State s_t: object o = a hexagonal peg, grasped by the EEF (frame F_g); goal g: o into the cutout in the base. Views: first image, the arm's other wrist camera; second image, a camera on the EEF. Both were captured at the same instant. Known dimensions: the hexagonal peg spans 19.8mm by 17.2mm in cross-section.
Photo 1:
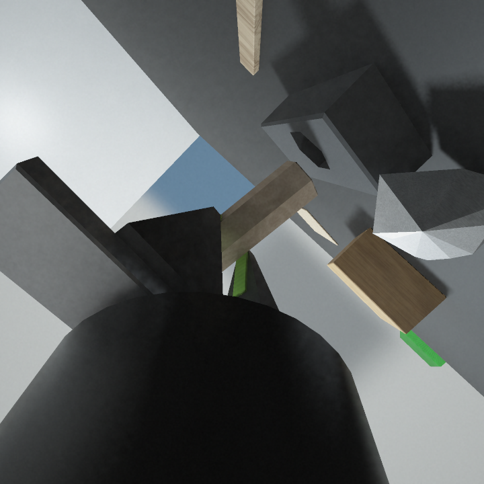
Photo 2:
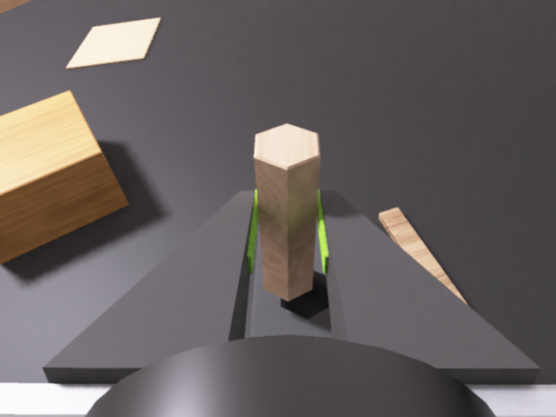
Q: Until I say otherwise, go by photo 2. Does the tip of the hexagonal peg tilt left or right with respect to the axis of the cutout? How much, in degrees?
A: left, 6°

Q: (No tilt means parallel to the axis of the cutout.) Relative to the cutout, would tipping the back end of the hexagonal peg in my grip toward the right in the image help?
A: No

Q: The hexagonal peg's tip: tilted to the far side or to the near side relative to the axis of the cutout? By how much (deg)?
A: far side, 1°

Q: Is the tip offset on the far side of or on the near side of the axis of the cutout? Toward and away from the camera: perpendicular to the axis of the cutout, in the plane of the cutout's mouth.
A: far side

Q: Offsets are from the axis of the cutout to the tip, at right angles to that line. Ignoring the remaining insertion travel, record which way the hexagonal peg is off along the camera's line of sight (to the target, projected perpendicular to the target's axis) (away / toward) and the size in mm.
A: Away, 1.1 mm

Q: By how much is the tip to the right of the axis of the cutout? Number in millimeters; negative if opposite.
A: -6.2

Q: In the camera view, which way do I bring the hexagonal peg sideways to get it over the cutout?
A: To the right
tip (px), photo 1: (303, 177)
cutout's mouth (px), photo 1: (309, 150)
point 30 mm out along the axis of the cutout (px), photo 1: (257, 202)
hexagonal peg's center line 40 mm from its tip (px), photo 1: (229, 236)
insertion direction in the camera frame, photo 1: [0.71, -0.70, -0.08]
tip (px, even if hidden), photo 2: (287, 278)
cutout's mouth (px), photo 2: (307, 292)
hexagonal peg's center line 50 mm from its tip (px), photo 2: (287, 175)
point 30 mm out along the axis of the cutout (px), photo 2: (299, 241)
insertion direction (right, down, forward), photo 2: [0.13, 0.69, 0.71]
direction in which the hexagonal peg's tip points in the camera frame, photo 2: [0.02, 0.70, 0.72]
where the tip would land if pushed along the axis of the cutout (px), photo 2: (290, 292)
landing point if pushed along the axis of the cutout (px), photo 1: (318, 161)
